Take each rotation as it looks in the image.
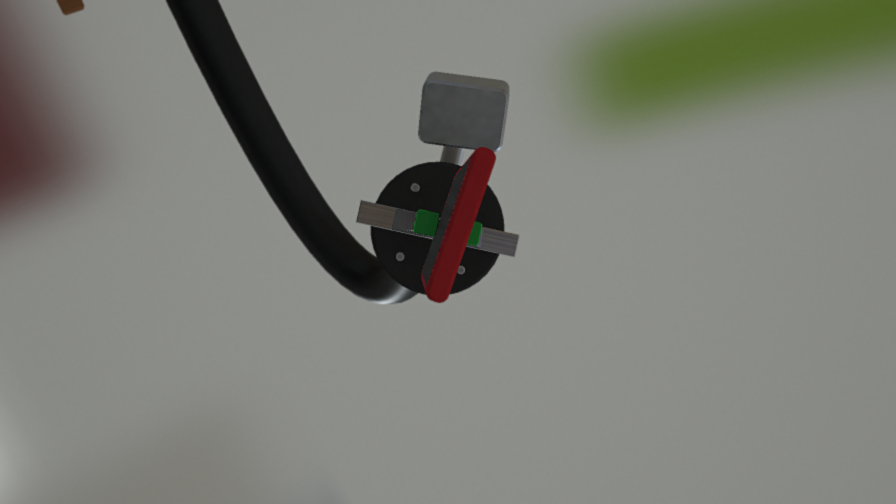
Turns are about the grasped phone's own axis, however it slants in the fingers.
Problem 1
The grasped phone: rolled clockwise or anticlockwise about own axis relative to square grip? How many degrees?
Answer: clockwise, 7°

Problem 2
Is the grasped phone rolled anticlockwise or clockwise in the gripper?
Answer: clockwise
